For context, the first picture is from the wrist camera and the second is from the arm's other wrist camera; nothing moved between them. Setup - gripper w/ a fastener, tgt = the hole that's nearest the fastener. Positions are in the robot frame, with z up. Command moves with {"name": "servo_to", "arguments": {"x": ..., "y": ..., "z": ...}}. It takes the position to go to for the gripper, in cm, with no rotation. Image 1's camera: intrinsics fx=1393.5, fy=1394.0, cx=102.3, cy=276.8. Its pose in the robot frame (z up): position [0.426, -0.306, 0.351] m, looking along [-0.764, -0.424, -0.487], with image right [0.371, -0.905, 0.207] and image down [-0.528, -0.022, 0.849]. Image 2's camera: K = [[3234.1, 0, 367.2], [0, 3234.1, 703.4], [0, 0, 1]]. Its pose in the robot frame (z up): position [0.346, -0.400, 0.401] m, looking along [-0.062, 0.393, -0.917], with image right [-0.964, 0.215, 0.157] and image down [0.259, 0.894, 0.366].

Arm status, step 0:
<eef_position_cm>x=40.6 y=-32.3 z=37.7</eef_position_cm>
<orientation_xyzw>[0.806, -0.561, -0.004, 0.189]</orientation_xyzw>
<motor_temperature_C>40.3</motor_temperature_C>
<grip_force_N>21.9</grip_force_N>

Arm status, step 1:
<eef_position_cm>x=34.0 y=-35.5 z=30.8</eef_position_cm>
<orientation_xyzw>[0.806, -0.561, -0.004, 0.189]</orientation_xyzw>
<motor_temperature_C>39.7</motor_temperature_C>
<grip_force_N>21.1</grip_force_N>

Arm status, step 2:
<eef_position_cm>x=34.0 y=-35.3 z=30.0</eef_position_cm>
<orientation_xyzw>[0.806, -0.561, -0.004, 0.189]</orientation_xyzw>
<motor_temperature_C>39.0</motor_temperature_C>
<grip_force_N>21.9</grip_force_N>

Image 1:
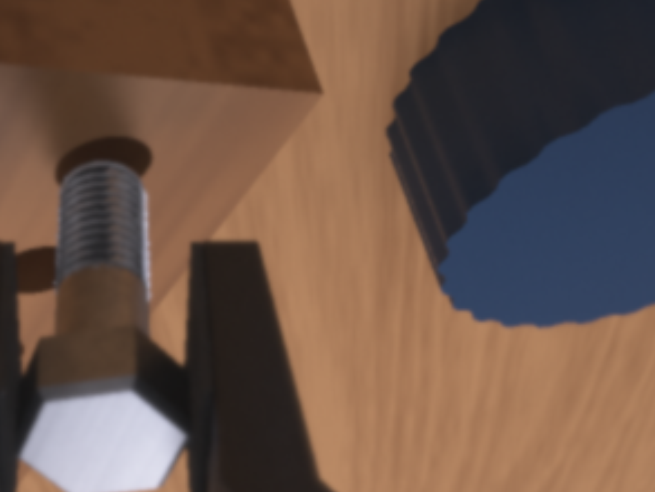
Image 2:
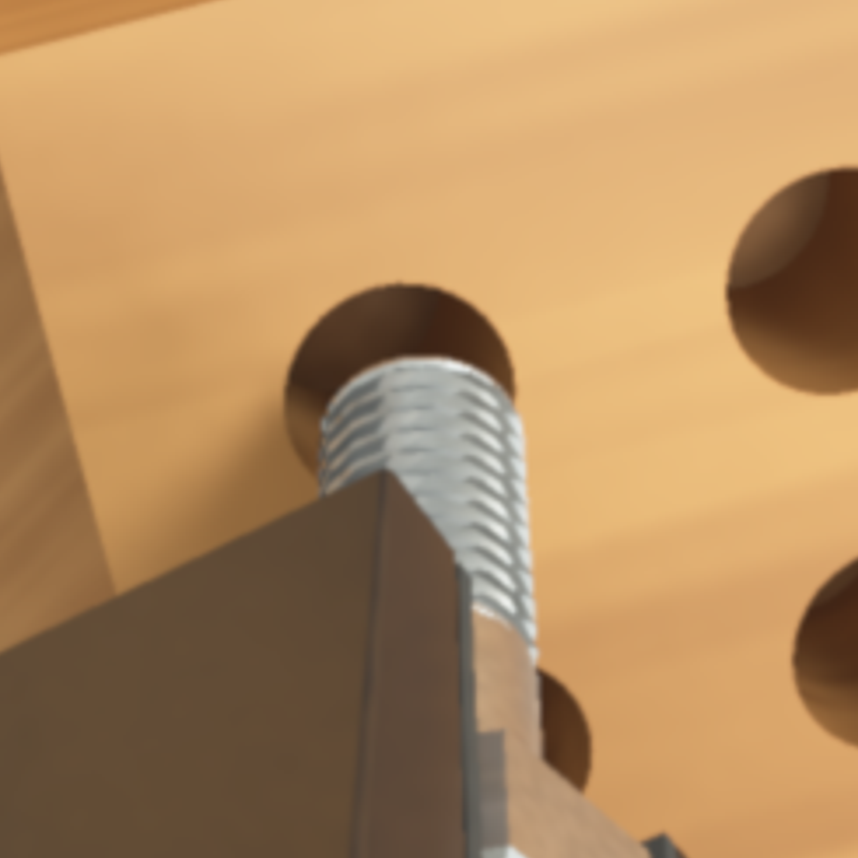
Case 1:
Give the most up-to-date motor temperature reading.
39.0 C

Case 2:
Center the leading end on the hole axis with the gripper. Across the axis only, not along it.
{"name": "servo_to", "arguments": {"x": 34.0, "y": -35.4, "z": 30.0}}
